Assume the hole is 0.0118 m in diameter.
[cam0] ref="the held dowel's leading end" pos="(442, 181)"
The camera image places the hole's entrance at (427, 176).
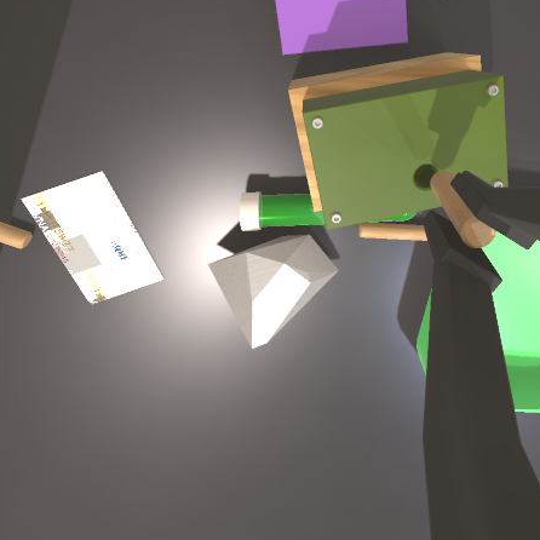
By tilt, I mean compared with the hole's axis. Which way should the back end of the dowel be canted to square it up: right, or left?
It should be canted right.
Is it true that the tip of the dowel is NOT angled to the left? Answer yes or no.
yes
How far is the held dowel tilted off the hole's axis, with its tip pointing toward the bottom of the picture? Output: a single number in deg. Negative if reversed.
2
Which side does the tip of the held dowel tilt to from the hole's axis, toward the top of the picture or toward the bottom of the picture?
Down
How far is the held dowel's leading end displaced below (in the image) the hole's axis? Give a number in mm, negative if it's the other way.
-1
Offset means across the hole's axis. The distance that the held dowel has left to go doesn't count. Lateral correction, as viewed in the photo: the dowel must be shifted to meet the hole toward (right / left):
Left
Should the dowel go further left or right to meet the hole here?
left
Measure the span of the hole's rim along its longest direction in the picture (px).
26
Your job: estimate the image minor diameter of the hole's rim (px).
23
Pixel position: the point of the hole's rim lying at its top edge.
(427, 164)
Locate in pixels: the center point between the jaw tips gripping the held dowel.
(461, 209)
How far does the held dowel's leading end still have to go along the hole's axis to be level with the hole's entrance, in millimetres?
10 mm
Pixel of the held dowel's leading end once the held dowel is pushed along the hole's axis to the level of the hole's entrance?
(434, 173)
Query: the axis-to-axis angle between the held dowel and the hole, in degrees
7
